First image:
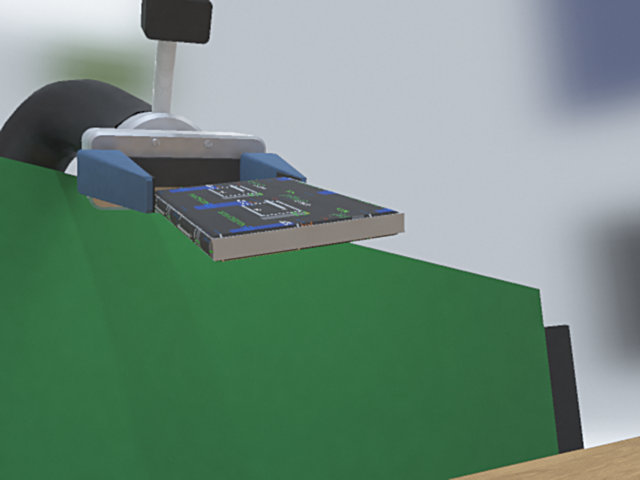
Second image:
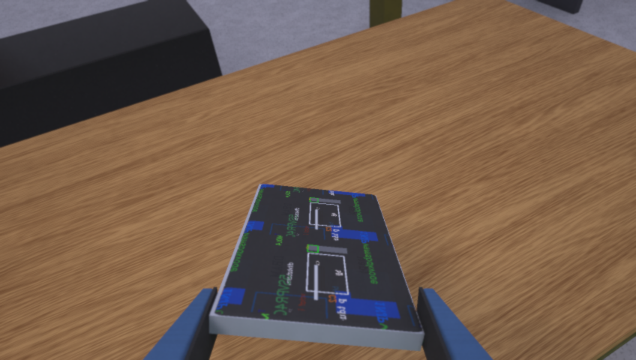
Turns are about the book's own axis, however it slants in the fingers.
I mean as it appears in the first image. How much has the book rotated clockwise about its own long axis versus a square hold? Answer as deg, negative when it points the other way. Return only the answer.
-6
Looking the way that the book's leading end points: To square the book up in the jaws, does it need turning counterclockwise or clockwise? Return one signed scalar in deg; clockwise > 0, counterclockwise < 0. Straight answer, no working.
-6
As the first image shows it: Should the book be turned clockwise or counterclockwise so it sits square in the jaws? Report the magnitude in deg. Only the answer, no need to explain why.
clockwise, 6°
